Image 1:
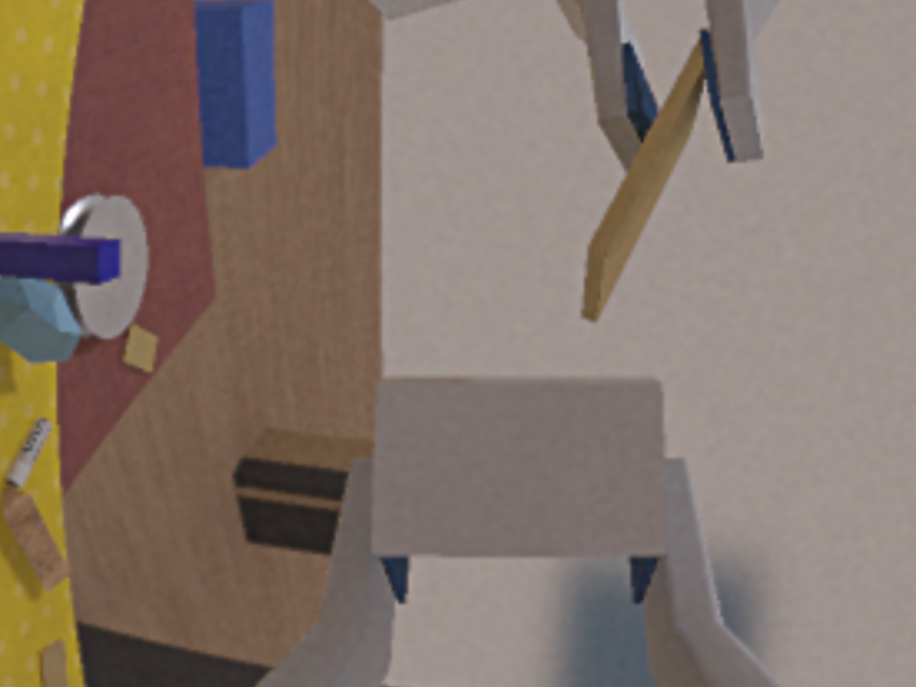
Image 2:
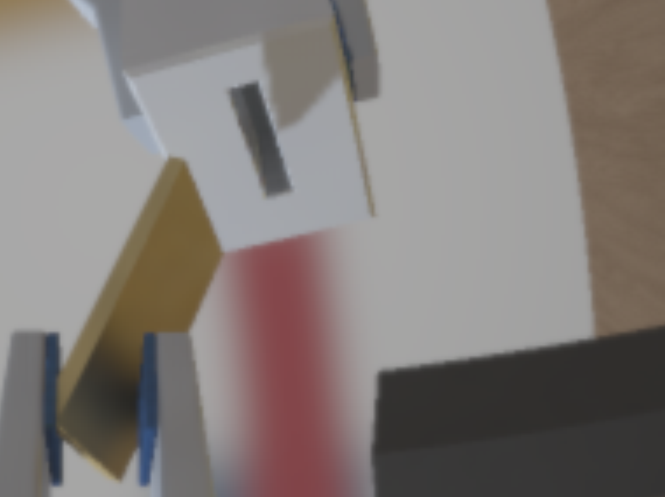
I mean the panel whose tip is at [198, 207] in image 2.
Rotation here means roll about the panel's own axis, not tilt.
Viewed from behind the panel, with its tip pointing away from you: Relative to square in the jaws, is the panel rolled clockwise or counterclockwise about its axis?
Counterclockwise

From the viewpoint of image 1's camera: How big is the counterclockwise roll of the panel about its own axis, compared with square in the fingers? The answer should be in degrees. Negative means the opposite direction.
-21

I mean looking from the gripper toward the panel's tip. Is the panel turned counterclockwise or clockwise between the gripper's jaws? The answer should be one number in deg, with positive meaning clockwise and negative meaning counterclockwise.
-21

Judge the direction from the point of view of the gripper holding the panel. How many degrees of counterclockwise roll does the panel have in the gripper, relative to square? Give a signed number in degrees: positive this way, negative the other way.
21
